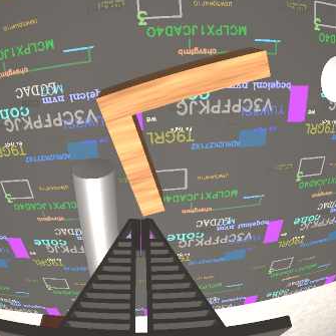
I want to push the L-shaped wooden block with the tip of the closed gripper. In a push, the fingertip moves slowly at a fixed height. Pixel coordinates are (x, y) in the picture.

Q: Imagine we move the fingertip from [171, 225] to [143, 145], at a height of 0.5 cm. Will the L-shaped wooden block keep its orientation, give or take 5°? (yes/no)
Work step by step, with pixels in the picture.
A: In the picture, it goes mostly up.
The center of mass is at [163, 116]. Projected to the push's height, it's at [162, 112].
The push's line passes left of the center of mass.
Pushing up, left of the center of mass, turns it clockwise.
Answer: no
